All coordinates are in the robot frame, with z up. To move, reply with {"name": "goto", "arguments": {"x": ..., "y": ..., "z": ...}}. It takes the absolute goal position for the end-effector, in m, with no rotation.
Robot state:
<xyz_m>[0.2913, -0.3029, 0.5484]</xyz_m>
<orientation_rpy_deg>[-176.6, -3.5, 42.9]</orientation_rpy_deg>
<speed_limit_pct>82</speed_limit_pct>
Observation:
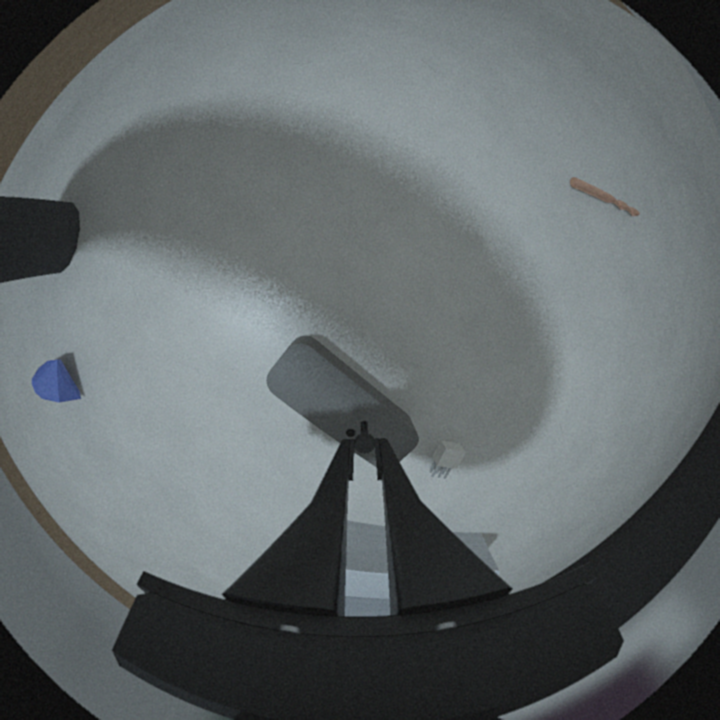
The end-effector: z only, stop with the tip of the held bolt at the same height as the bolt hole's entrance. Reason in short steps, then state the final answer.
Now at [0.2913, -0.3029, 0.5484]
Move by [0.0000, 0.0000, -0.0068]
x: 0.2913 + 0.0000 = 0.2913
y: -0.3029 + 0.0000 = -0.3029
z: 0.5484 - 0.0068 = 0.5416
Answer: {"name": "goto", "arguments": {"x": 0.2913, "y": -0.3029, "z": 0.5416}}
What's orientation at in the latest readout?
[-176.6, -3.5, 42.9]
